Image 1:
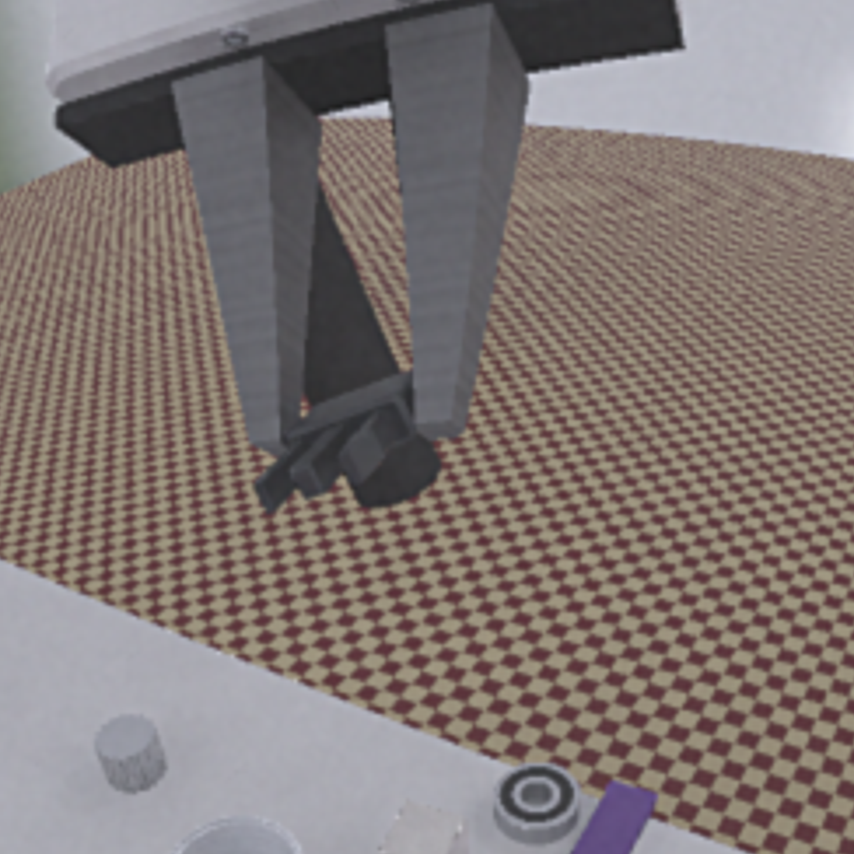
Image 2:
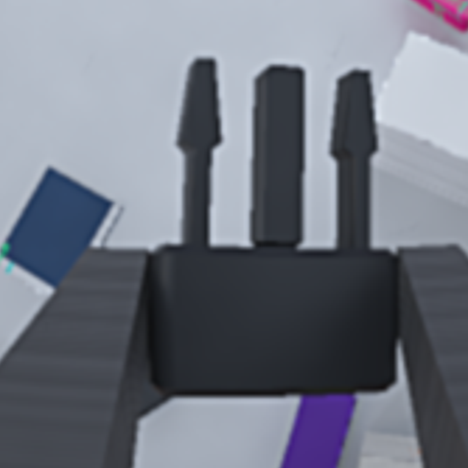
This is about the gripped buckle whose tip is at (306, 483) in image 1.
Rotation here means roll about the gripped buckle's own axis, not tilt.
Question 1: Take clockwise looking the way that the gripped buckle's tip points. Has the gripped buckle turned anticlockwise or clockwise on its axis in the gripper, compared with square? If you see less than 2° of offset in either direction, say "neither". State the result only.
Clockwise

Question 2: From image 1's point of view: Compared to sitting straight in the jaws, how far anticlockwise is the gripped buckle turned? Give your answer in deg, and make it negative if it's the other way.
13.3

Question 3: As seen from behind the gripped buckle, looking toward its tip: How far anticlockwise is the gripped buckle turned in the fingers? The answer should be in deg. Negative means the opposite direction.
-13.3

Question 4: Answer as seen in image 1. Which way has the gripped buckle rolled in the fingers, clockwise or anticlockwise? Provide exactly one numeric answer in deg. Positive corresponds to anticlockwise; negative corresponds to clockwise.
13.3
